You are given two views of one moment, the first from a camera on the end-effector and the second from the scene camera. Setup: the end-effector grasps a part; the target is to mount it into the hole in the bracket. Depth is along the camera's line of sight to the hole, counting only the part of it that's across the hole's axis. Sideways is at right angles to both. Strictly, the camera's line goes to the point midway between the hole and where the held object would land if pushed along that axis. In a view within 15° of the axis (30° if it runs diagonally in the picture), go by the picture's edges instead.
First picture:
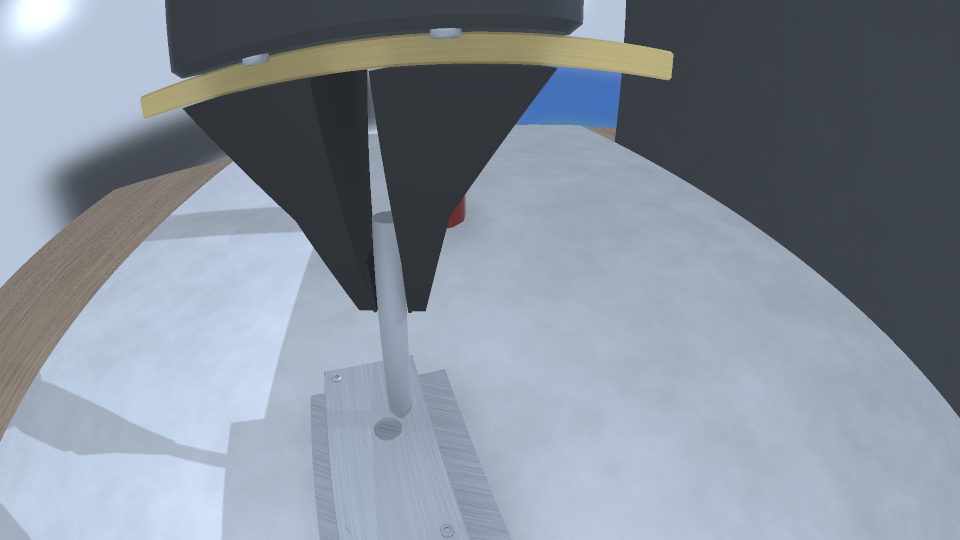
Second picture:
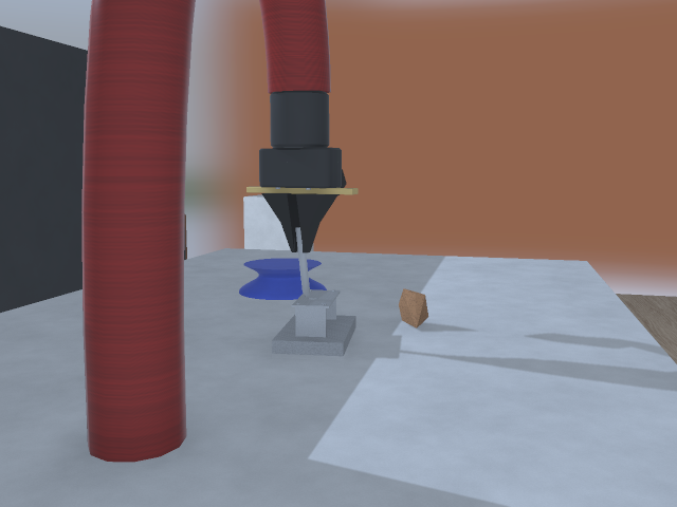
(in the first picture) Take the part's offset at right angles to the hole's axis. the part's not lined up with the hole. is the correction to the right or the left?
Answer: to the left
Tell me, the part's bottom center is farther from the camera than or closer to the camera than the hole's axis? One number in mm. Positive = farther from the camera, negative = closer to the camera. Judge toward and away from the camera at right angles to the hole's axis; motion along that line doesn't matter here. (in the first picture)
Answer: 1.9
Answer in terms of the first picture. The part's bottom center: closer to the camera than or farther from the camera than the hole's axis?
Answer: Farther
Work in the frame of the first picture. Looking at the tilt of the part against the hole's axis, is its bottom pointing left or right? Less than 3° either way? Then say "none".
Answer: Left
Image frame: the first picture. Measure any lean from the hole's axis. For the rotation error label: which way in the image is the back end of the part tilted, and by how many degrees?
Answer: Right, 6°
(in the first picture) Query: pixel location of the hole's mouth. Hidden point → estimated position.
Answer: (387, 427)
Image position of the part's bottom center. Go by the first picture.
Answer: (401, 414)
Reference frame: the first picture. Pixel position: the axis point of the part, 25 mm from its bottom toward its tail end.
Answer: (396, 362)
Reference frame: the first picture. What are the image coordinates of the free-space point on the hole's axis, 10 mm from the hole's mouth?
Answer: (382, 411)
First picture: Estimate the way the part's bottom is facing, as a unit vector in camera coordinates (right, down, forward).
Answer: [-0.08, 0.87, 0.50]
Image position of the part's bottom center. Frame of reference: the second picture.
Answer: (306, 296)
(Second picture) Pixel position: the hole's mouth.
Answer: (312, 298)
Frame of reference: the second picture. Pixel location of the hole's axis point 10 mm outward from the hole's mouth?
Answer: (312, 289)
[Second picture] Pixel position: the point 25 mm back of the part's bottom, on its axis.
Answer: (304, 272)
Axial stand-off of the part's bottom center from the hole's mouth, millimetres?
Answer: 2.8 mm
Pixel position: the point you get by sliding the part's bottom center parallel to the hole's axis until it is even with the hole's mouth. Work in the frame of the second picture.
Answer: (306, 299)
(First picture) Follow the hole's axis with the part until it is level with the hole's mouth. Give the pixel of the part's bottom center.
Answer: (402, 419)
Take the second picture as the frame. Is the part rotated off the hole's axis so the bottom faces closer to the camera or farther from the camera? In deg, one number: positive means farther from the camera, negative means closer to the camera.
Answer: 1
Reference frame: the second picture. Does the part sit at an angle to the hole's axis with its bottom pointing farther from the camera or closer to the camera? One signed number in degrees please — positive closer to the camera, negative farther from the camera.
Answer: -1
